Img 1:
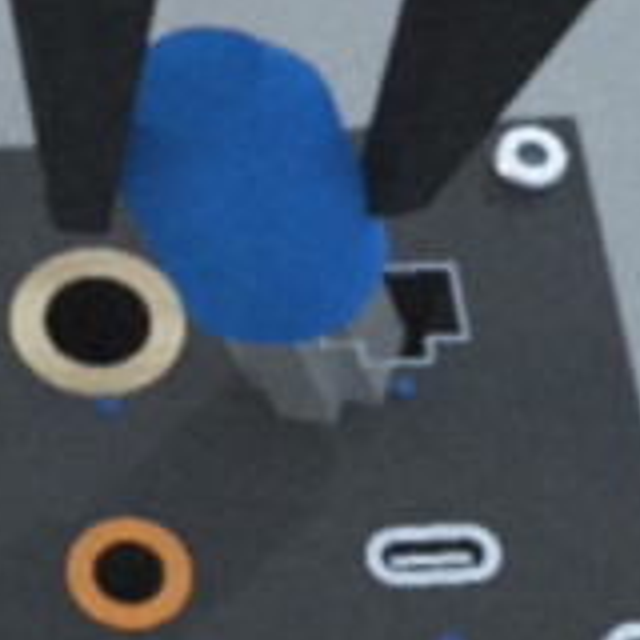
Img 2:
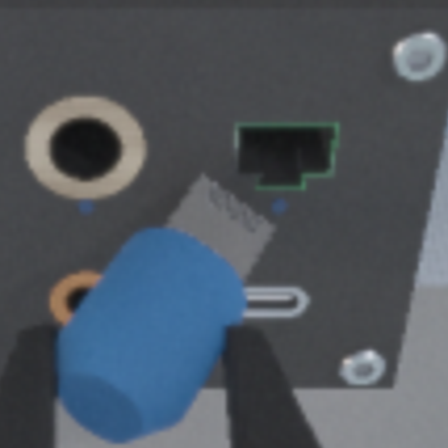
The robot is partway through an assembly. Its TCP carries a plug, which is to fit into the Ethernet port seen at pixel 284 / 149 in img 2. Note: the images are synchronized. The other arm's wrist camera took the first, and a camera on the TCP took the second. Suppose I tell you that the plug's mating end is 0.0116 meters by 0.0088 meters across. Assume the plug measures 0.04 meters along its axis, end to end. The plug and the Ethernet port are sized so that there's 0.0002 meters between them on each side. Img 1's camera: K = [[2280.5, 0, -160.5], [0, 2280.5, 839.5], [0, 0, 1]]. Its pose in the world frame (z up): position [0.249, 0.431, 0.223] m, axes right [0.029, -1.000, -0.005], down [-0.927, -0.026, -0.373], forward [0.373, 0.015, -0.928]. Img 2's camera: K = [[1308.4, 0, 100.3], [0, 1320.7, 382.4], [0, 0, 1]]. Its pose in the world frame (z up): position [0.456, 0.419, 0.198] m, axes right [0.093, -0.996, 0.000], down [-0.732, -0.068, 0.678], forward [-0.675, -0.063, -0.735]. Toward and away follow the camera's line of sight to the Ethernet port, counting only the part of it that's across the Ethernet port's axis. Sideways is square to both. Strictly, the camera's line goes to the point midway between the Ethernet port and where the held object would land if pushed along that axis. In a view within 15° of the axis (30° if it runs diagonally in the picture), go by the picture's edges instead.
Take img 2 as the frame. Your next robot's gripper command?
Swing the plug's back end 24° to the right and 6° away from the viewer, pivoting on its tip. Turn it 27° anticlockwise, as seen from its back end. Shift the plug 8.5 mm to the right and 6.1 mm toward the viewer. Then push it straight in.
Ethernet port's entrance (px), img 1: (387, 305)
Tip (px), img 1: (327, 362)
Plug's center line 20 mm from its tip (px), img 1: (265, 232)
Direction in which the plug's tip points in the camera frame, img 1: [0.42, 0.32, 0.85]
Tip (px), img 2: (227, 215)
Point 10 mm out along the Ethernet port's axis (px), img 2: (293, 194)
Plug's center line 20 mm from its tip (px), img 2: (168, 305)
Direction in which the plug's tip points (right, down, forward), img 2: [0.42, -0.61, 0.67]
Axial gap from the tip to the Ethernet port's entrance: 3.5 mm
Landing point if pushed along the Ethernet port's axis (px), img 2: (225, 200)
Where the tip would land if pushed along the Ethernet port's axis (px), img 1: (319, 385)
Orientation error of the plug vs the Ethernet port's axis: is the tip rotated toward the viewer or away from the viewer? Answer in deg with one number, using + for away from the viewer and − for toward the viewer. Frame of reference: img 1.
10
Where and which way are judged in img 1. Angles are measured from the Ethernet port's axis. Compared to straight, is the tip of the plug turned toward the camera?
No
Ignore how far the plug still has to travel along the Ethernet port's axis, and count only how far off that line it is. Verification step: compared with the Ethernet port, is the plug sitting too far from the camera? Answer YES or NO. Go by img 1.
NO
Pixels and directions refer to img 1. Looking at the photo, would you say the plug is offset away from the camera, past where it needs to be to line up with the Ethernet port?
No
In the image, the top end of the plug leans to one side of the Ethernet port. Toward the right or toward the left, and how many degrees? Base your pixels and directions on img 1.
Toward the left, 22°
